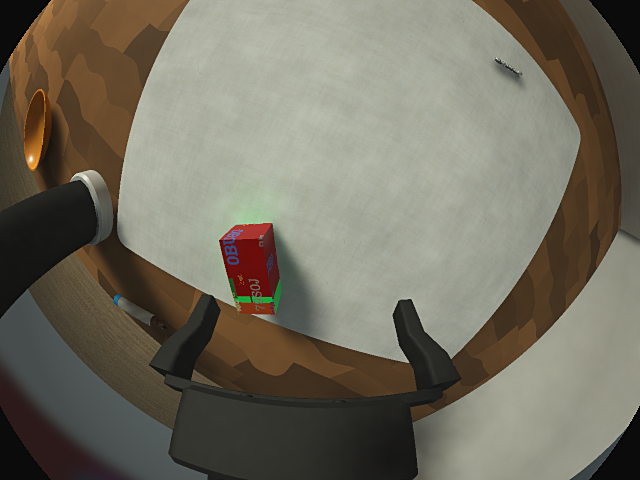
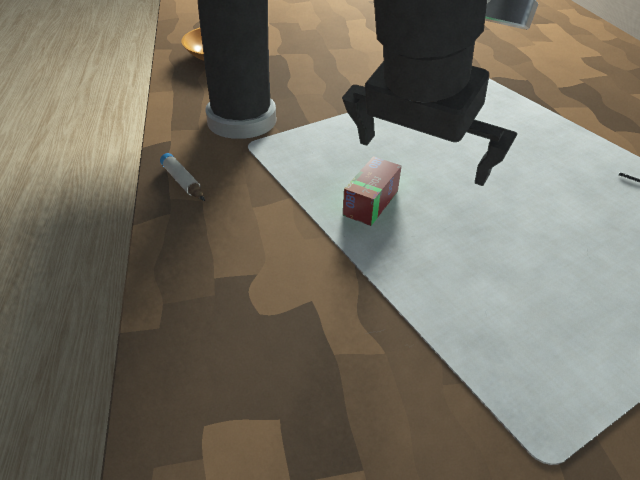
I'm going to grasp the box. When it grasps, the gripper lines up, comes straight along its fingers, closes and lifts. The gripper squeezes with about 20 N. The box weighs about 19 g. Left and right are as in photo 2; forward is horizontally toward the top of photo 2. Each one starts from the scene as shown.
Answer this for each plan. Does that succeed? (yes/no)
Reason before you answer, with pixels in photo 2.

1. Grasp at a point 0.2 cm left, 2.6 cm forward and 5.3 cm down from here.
Open fingertips: [363, 170] and [457, 204]
Their height above the table: 1.8 cm
Way in: clear.
The fingers overlap it by 1.9 cm from their tips.
Width at the pads: 3.7 cm
Once gripped, the pads press on it about 10° from head-on.
Weight: about 19 g
Center of mass: [372, 190]
The pads can hold that.
Answer: yes

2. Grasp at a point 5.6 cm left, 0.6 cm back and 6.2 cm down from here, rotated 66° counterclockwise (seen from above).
Open fingertips: [313, 230] and [400, 195]
Their height above the table: 0.9 cm
Way in: clear.
The fingers overlap it by 2.9 cm from their tips.
They meet a corner or a slope.
That's too steep for friction to hold.
Answer: no
